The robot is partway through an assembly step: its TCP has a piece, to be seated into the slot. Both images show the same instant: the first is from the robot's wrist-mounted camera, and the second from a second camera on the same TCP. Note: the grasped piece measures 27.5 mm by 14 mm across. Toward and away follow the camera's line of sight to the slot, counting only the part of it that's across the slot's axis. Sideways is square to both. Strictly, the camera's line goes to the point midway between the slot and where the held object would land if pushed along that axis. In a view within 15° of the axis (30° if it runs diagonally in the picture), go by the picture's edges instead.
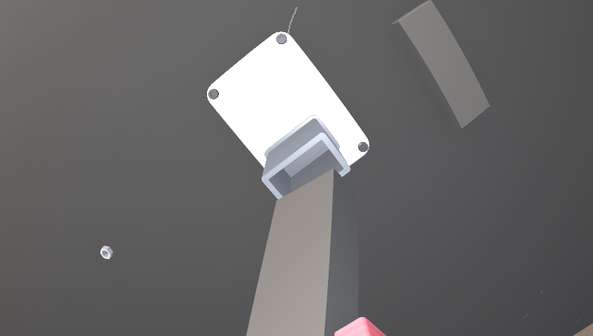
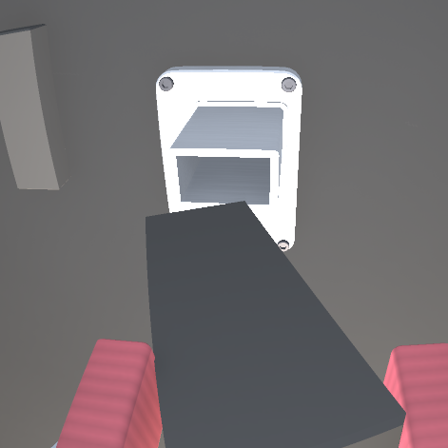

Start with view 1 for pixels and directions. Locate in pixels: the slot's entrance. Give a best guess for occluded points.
(306, 174)
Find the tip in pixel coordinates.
(315, 195)
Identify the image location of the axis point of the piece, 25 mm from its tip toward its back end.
(309, 249)
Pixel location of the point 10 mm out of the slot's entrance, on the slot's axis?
(307, 181)
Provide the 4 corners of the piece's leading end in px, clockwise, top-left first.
(279, 199), (333, 169), (353, 190), (300, 216)
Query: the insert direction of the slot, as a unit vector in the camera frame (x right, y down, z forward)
[-0.02, -0.30, 0.95]
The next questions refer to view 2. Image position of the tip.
(198, 231)
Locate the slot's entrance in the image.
(223, 180)
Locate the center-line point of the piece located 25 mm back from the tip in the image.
(212, 272)
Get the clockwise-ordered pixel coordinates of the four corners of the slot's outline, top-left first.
(175, 155), (270, 158), (269, 205), (180, 202)
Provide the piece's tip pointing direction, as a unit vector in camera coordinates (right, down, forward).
[-0.34, -0.35, 0.87]
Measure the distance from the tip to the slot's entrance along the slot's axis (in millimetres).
29.3
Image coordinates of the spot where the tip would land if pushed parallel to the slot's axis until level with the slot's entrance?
(215, 180)
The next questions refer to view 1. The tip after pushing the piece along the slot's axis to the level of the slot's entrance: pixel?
(310, 170)
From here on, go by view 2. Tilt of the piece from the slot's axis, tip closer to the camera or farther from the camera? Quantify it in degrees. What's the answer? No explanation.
18.4° farther
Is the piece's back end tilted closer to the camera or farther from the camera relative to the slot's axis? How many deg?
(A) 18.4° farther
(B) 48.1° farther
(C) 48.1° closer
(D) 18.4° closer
D
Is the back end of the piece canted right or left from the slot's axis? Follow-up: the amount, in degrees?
14.3° right
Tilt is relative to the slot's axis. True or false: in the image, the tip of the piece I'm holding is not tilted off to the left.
False
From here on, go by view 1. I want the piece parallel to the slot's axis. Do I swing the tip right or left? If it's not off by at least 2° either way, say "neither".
Left
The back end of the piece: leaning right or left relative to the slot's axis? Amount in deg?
11.9° left
